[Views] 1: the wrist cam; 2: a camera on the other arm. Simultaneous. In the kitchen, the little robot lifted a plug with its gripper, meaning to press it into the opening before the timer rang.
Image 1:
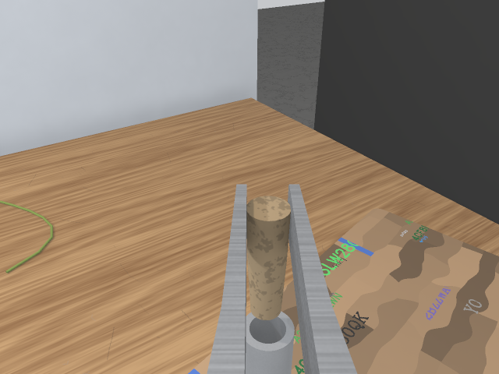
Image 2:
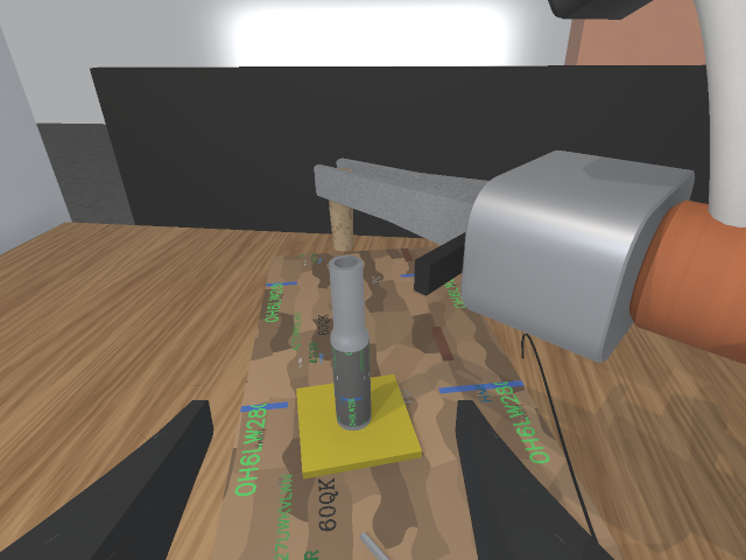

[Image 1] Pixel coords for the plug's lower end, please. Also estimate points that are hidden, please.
(265, 308)
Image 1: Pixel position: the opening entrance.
(267, 328)
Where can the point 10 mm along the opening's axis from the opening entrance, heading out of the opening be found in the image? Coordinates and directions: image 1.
(268, 309)
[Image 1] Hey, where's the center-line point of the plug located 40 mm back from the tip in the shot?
(268, 217)
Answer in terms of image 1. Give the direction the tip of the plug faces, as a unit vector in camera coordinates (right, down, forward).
[0.00, 0.85, 0.52]
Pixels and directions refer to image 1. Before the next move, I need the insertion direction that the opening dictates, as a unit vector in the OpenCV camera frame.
[0.00, 0.85, 0.52]
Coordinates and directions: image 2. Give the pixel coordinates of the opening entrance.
(345, 262)
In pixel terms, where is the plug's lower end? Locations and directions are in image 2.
(343, 247)
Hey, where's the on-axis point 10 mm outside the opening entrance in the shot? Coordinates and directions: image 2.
(345, 247)
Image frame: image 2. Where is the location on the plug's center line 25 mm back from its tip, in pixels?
(341, 205)
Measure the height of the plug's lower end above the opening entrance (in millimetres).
10.2 mm
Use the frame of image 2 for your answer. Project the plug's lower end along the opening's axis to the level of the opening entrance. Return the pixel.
(344, 262)
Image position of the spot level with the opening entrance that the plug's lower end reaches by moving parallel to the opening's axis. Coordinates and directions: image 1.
(265, 327)
